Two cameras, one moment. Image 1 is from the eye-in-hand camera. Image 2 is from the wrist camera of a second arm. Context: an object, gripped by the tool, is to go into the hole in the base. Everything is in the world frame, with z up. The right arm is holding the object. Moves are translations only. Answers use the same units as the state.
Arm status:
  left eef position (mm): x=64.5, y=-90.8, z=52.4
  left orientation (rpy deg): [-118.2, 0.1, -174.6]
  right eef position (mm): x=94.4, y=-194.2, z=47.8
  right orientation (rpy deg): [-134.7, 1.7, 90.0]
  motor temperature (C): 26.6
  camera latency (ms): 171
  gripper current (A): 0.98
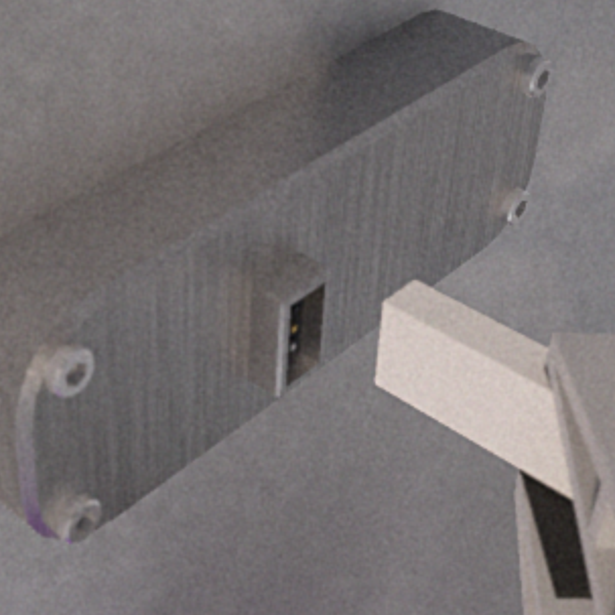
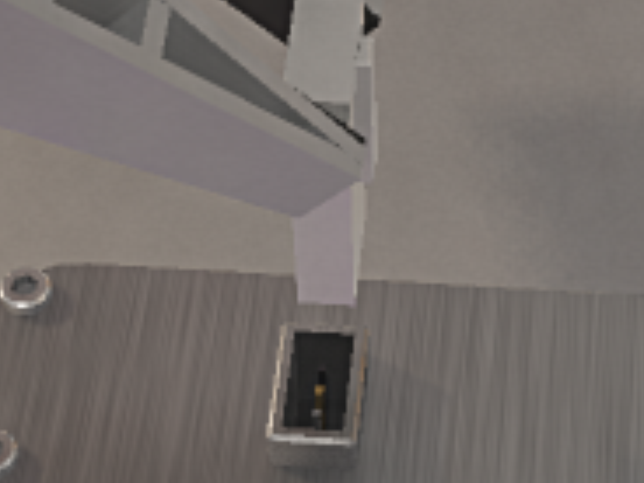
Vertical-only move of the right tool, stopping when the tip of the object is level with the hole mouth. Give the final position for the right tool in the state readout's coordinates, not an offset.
x=94.4, y=-194.2, z=37.7
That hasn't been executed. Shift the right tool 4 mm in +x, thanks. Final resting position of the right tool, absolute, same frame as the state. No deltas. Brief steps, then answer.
Now at x=94.4, y=-194.2, z=47.8
Move by x=4.0, y=0.0, z=0.0
x: 94.4 + 4.0 = 98.4
y: -194.2 + 0.0 = -194.2
z: 47.8 + 0.0 = 47.8
Final answer: x=98.4, y=-194.2, z=47.8
